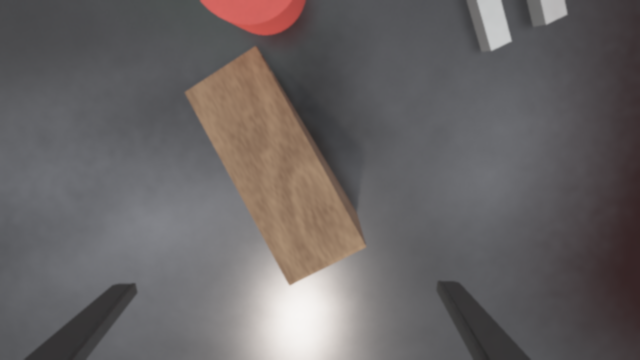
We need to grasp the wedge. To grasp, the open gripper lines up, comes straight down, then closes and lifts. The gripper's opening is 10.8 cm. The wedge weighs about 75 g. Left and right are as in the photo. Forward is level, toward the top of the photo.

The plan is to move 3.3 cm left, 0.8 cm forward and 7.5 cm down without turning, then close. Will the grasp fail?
Yes.

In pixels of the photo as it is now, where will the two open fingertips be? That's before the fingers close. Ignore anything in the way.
(143, 190) and (335, 190)

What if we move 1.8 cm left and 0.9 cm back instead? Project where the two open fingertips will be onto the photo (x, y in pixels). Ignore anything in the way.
(91, 308) and (384, 306)

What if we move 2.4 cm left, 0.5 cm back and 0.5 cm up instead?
(62, 309) and (372, 306)
